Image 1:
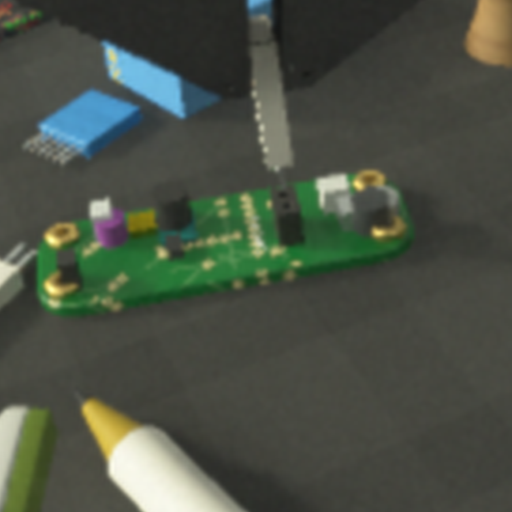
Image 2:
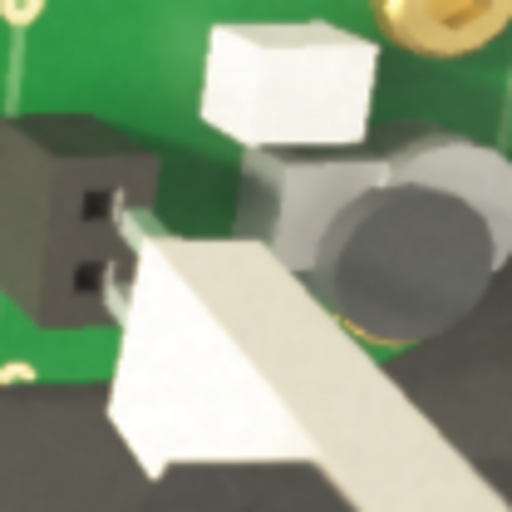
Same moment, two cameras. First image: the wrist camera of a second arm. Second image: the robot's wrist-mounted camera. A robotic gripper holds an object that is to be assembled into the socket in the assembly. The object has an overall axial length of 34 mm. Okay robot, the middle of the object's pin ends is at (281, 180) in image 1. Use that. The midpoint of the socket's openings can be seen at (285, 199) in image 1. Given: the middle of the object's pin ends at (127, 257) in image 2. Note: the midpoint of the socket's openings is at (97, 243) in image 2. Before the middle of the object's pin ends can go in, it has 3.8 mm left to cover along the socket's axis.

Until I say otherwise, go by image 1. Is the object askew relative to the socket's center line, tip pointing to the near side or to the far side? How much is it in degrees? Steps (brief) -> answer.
If it were straight, the object would be seen about 54° from end-on
It's seen about 47° from end-on
Its rear end leans 54 - 47 = 7° to the near side, so its tip points to the far side
Answer: 7° to the far side
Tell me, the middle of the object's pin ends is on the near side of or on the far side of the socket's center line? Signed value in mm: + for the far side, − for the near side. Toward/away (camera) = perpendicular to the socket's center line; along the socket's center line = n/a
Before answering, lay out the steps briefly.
Image 1: tip at (281, 180), socket at (285, 199)
Image 2: tip at (127, 257), socket at (97, 243)
Let g be the gap along the axis, d the offset away from image 1's camera, and s the offset to the right in image 1
s ≈ -0.3 mm
In image 1 it looks 3.4 mm out along the axis: 0.8 g + 0.6 d = 3.4
In image 2 it looks -0.3 mm across the axis (down is positive): -0.84 d - 0.54 s = -0.3
Solving: g = 3.8 mm, d = 0.5 mm
Answer: 0.5
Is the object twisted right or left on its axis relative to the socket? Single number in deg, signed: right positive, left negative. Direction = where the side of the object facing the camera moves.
-2
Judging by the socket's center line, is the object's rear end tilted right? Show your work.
Tip at (281, 180)
30 mm back along its center line: (261, 48)
If it were straight, that would be at (267, 36)
The difference has a component of 6.9 px left
At about 5.98 px/mm, that's 6.9 / 5.98 = 1.2 mm
Its rear end leans asin(1.2 / 30) = 2° that way, so its tip points right
Answer: no
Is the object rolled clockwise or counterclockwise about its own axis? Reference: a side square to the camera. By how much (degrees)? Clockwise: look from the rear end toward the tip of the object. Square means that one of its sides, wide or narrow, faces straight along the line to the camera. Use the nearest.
Can't tell exactly from this view: somewhere between 24° clockwise and 35° counterclockwise. A closer look or another angle would help.
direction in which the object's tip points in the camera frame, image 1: [0.05, 0.69, 0.72]
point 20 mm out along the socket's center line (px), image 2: (300, 406)
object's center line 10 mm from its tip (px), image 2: (208, 360)
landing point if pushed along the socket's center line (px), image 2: (94, 231)
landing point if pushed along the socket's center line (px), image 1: (283, 197)
